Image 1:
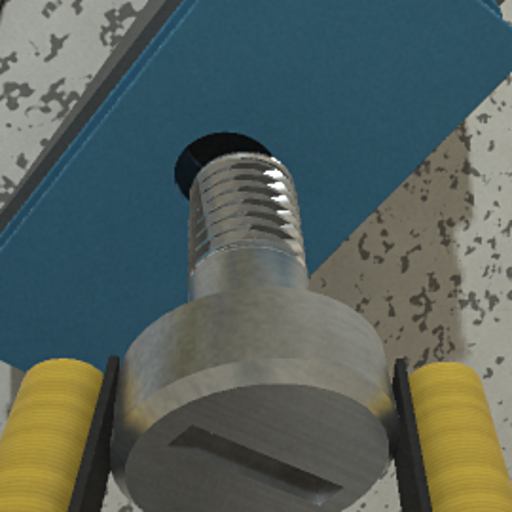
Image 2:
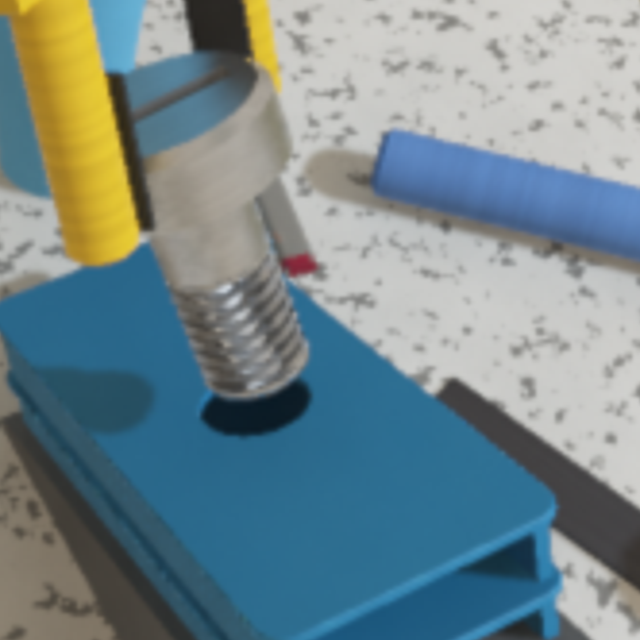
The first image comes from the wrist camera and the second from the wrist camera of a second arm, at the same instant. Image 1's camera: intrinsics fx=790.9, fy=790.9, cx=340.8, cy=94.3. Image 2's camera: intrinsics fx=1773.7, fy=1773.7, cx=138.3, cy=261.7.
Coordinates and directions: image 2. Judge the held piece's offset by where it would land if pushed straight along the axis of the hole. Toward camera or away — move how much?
5.4 mm away from the camera.

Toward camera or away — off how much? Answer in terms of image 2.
5.4 mm toward the camera.

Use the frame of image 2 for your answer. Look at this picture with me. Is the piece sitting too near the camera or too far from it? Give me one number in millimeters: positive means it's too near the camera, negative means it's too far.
+5.4 mm

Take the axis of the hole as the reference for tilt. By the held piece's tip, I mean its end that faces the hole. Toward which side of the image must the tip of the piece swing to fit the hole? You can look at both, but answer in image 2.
Left

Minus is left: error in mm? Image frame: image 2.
1.7 mm
